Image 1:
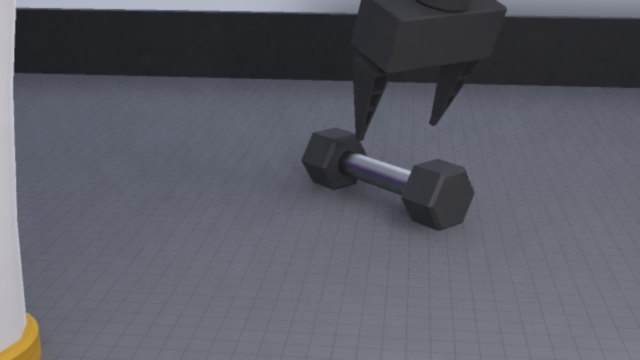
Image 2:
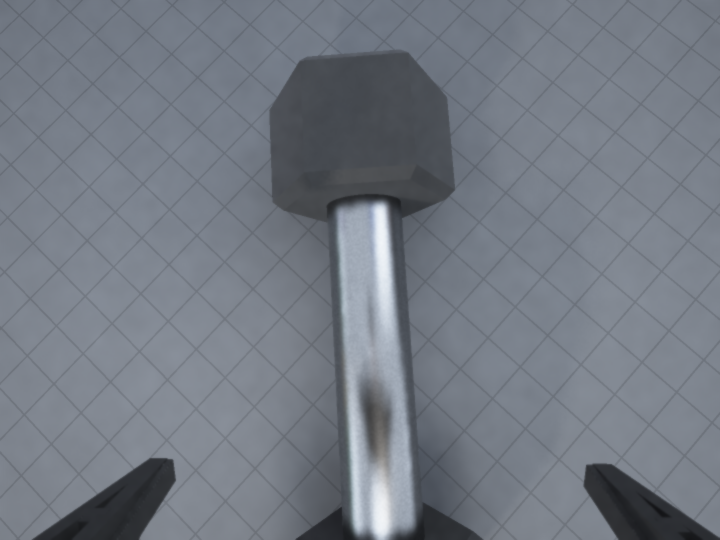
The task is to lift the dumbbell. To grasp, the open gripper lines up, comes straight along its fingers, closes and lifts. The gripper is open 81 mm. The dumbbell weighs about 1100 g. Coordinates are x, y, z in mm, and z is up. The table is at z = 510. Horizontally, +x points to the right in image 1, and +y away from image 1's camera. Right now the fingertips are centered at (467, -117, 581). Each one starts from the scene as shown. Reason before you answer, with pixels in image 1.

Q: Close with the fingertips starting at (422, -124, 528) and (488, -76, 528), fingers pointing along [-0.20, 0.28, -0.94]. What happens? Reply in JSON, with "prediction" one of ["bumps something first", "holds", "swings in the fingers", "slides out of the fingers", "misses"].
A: Open fingertips: (346, 190) and (412, 173)
Their height above the table: 18 mm
Way in: clear.
The fingers overlap it by 22 mm from their tips.
Width at the pads: 23 mm
Once gripped, the pads press on it head-on.
Weight: about 1100 g
Center of mass: (383, 175)
The pads can hold that.
Answer: {"prediction": "holds"}

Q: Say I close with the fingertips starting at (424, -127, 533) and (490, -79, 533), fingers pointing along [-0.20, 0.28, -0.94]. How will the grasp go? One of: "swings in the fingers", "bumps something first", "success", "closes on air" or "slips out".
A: Open fingertips: (348, 185) and (415, 169)
Their height above the table: 23 mm
Way in: clear.
The fingers overlap it by 16 mm from their tips.
Width at the pads: 23 mm
Once gripped, the pads press on it head-on.
Weight: about 1100 g
Center of mass: (383, 175)
The pads can hold that.
Answer: success

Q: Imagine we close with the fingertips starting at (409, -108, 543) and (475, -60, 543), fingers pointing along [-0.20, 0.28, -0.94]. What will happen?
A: Open fingertips: (331, 169) and (398, 154)
Their height above the table: 33 mm
Way in: clear.
The fingers overlap it by 6 mm from their tips.
They meet a corner or a slope.
That's too steep for friction to hold.
Answer: It slips out of the fingers as they lift.
